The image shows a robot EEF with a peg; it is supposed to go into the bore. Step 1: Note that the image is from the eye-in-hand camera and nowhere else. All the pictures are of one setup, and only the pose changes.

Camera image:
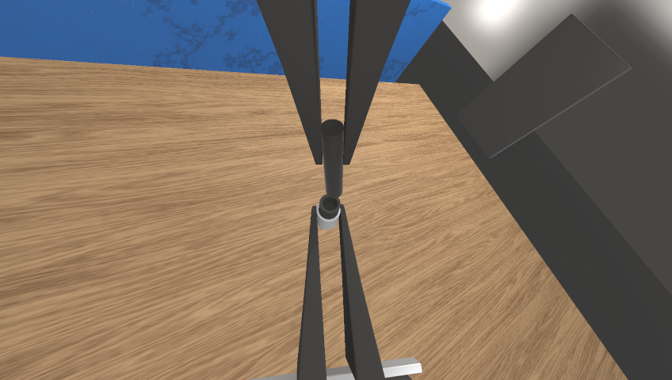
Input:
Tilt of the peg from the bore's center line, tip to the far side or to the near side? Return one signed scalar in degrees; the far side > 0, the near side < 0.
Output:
-4
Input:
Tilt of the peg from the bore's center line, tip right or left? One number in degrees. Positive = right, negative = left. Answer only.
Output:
8
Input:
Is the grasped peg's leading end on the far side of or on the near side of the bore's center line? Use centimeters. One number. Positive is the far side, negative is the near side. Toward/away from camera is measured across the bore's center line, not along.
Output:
-0.2
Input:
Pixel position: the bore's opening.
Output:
(330,203)

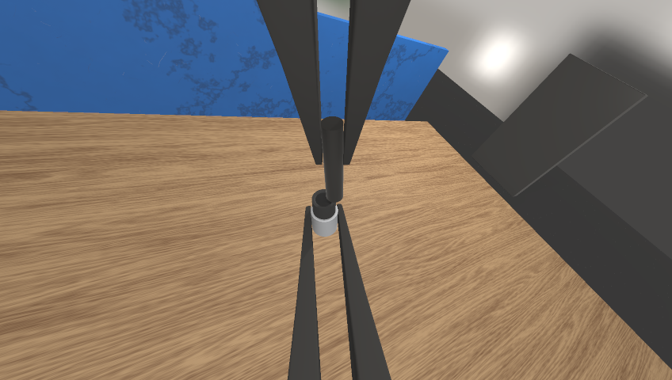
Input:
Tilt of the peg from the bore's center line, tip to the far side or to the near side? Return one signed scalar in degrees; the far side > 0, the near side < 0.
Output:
0
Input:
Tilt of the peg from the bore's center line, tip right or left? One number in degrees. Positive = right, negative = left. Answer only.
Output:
2
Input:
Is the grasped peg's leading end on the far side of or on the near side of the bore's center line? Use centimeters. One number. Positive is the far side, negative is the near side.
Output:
0.0
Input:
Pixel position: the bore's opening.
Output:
(323,198)

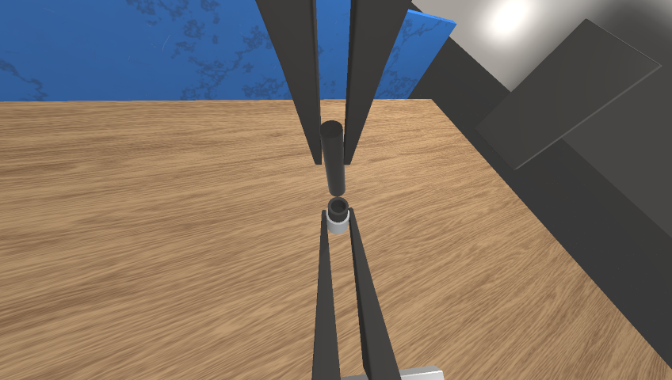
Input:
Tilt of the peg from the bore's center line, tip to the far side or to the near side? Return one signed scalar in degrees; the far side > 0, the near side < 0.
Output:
2
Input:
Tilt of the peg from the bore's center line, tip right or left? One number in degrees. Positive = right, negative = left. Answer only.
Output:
4
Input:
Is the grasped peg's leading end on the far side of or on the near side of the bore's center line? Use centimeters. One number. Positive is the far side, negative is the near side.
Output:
-0.3
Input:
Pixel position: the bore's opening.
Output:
(338,205)

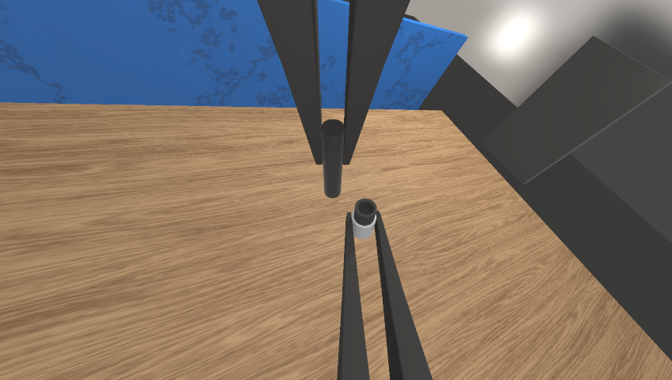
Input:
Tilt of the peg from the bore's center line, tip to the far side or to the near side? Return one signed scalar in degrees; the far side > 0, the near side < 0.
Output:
3
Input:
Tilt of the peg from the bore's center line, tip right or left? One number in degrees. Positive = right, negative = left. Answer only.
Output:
0
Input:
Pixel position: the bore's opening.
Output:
(365,207)

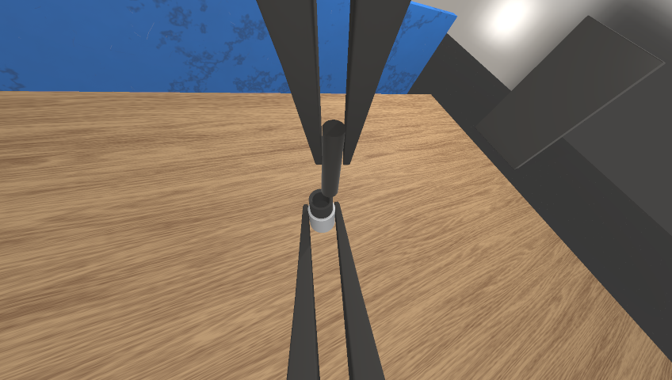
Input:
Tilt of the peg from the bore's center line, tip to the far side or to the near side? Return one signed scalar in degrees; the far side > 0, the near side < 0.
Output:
1
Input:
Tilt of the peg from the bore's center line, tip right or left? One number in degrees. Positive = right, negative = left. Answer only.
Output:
-2
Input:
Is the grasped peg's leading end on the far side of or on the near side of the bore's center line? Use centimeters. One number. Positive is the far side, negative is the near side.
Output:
0.5
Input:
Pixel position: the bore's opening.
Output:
(320,199)

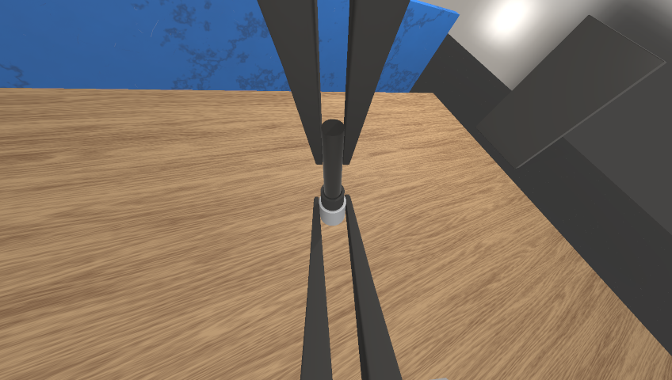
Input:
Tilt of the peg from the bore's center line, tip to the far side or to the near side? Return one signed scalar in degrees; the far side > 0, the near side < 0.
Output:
0
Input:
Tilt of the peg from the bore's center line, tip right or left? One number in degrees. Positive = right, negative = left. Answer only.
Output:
0
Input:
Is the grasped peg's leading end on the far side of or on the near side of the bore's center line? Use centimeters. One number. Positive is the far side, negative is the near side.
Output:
0.0
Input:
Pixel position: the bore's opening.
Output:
(332,191)

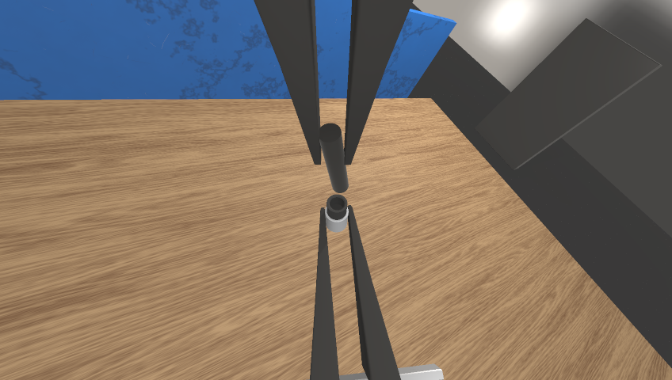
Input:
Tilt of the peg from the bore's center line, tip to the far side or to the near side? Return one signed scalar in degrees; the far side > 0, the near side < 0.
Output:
7
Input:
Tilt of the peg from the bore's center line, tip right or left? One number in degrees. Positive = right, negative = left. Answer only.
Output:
6
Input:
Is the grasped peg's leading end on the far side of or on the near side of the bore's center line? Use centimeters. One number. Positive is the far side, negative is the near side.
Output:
-0.2
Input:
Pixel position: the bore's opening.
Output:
(336,203)

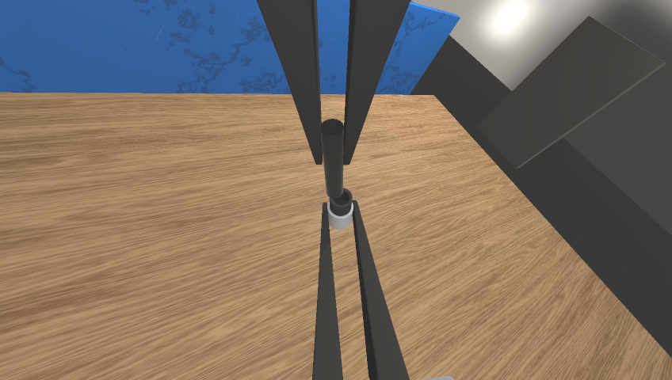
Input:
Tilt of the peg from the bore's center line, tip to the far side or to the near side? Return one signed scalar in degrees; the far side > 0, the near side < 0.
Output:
0
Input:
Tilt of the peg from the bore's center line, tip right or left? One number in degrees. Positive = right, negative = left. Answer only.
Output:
2
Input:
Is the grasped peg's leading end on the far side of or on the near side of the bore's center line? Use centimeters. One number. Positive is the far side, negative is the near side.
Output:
-0.1
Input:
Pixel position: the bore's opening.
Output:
(340,197)
